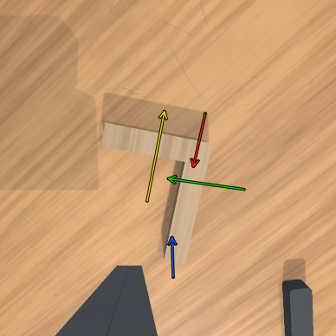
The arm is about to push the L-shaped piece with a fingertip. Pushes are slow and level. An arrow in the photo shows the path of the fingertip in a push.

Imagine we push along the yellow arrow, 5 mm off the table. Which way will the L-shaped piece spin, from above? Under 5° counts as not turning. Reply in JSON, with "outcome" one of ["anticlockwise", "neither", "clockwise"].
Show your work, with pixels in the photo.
The push goes from (147, 201) to (164, 111).
In the photo, it goes mostly up.
The center of mass is at (170, 179).
The push's line passes left of the center of mass.
Pushing up, left of the center of mass, turns it clockwise.
Answer: {"outcome": "clockwise"}
